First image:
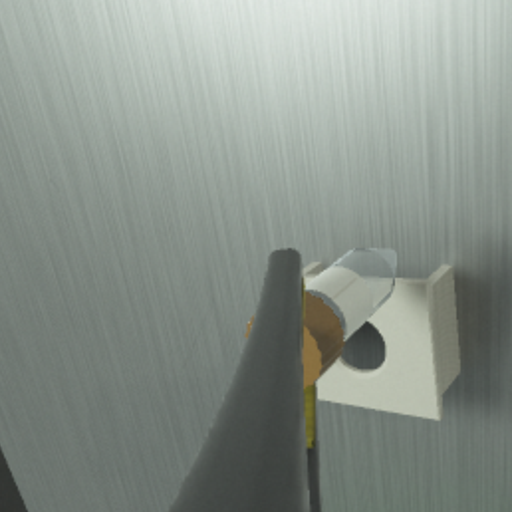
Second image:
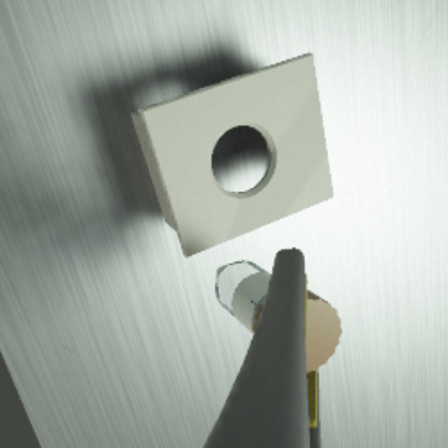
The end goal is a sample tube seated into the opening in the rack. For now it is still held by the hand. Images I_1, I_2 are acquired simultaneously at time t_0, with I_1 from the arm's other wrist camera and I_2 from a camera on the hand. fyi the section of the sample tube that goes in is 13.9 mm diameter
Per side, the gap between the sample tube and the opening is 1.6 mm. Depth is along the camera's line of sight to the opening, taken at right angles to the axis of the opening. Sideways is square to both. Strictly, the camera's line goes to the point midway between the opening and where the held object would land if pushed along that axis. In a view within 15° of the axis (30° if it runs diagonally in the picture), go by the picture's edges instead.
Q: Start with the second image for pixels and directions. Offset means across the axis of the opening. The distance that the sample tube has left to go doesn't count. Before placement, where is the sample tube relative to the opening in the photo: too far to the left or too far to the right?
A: It's too far to the left.

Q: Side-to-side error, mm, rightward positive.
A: -7 mm

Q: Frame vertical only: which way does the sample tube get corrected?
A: Toward the top

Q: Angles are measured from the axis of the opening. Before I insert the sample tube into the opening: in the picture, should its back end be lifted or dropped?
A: Dropped

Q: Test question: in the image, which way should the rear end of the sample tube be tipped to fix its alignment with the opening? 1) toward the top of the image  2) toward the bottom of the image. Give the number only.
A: 2

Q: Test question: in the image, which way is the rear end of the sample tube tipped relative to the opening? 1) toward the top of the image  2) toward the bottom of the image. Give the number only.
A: 1
